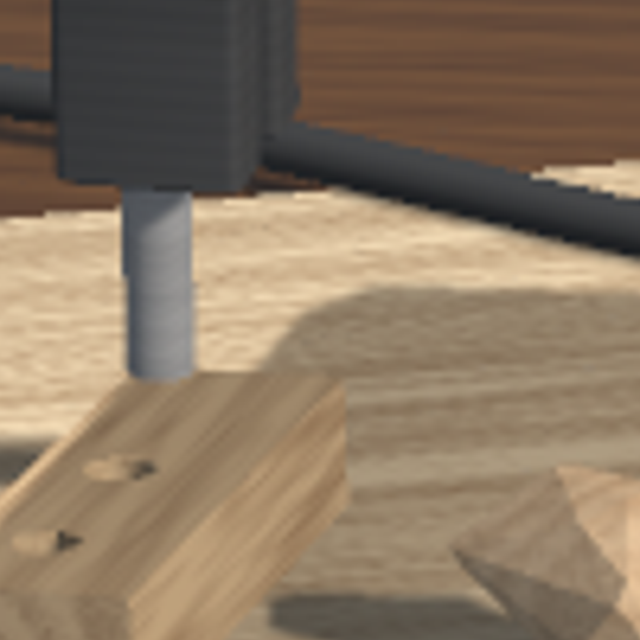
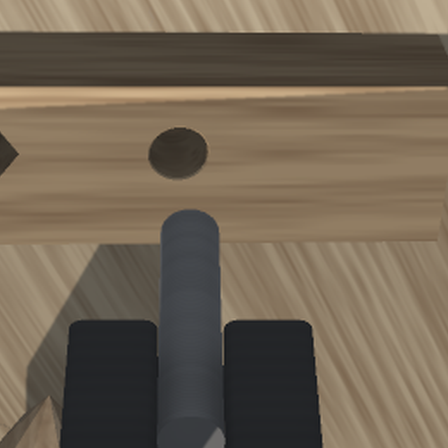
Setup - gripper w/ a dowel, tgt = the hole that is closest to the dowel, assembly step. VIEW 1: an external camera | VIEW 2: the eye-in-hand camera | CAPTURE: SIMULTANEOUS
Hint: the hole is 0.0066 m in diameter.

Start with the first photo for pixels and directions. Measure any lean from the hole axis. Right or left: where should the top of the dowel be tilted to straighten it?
left

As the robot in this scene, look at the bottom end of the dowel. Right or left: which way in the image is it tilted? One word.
left

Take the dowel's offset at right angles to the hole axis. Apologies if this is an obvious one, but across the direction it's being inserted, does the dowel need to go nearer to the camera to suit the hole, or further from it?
further

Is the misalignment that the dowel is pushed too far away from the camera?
No

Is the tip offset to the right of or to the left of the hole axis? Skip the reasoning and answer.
right

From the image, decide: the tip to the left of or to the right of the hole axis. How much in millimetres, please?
right, 4 mm

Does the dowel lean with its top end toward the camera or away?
toward
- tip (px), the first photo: (160, 368)
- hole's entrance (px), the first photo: (120, 469)
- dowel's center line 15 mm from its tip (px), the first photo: (157, 214)
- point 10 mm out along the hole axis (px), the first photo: (115, 365)
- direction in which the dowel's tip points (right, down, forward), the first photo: [0.01, 0.89, 0.45]
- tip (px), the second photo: (189, 232)
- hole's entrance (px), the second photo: (179, 153)
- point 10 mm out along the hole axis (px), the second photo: (187, 202)
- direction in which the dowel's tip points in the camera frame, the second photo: [0.00, -0.60, 0.80]
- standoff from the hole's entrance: 10 mm
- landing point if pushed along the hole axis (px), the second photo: (181, 184)
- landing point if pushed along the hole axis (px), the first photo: (164, 470)
